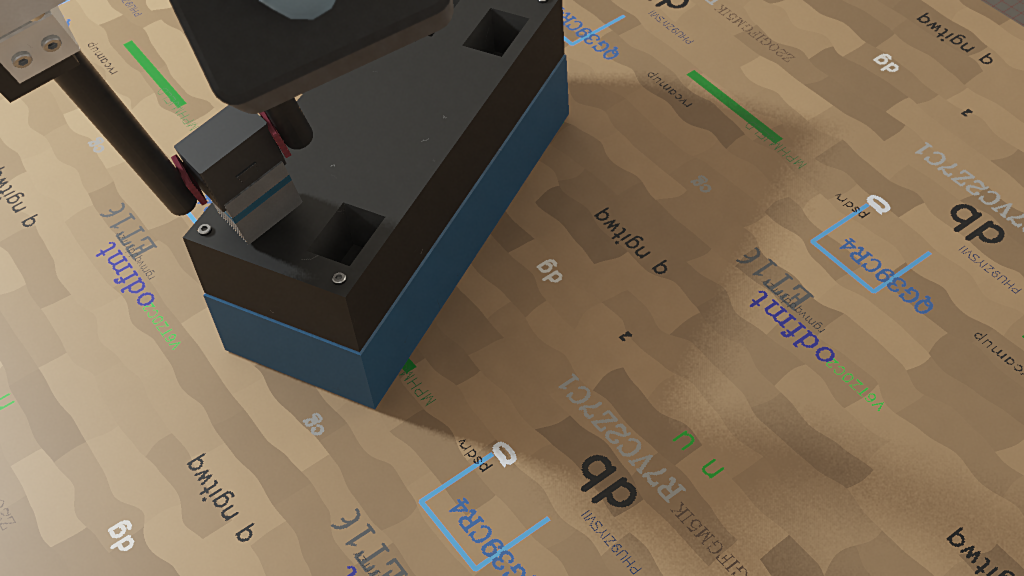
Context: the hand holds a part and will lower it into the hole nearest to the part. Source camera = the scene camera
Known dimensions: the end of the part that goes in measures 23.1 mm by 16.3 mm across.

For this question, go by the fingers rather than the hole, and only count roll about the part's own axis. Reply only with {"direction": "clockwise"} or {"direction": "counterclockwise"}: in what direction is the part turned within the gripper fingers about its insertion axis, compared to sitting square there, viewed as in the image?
{"direction": "counterclockwise"}
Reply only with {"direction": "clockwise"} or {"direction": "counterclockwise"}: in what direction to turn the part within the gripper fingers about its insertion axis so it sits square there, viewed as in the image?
{"direction": "clockwise"}
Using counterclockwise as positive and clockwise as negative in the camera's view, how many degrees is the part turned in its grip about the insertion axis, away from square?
+13°
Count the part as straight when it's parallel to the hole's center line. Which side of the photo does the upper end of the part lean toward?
The left.
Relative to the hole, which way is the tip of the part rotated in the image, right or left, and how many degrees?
Right, 7 degrees
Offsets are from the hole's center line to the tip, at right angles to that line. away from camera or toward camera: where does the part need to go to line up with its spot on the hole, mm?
toward camera, 17.3 mm
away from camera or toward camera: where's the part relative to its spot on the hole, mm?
away from camera, 17.3 mm
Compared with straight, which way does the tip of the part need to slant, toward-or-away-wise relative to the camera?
Toward the camera
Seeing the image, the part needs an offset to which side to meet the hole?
The right
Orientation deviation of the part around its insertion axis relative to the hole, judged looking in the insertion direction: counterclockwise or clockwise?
clockwise
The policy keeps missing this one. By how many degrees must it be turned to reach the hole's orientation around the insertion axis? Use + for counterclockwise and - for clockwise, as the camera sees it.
23°
